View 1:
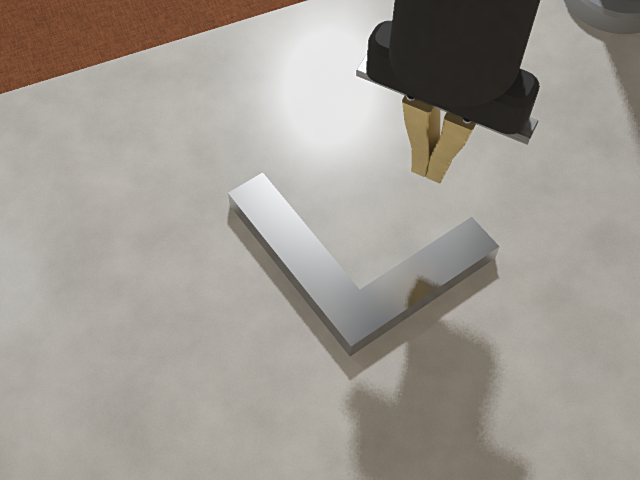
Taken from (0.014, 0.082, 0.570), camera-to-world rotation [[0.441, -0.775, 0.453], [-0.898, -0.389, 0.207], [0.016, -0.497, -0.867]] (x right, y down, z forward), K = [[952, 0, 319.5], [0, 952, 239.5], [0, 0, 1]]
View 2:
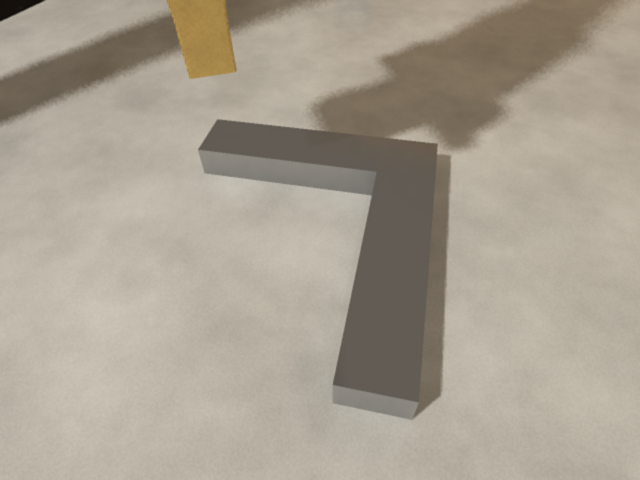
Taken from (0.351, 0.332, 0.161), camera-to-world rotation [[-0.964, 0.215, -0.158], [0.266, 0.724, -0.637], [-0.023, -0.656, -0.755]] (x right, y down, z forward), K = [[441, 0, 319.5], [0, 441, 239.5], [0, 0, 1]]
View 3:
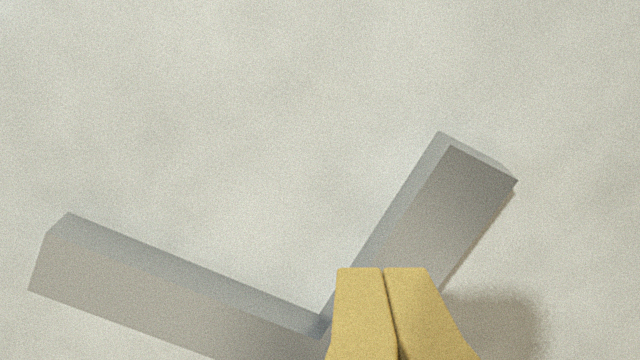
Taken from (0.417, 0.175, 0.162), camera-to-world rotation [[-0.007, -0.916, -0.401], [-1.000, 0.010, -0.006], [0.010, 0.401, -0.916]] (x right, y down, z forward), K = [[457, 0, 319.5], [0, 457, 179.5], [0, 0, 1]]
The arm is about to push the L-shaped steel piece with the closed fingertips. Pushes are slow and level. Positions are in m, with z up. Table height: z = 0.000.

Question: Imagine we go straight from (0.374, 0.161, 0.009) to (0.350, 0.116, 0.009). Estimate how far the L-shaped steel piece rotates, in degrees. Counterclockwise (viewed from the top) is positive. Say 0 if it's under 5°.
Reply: -17
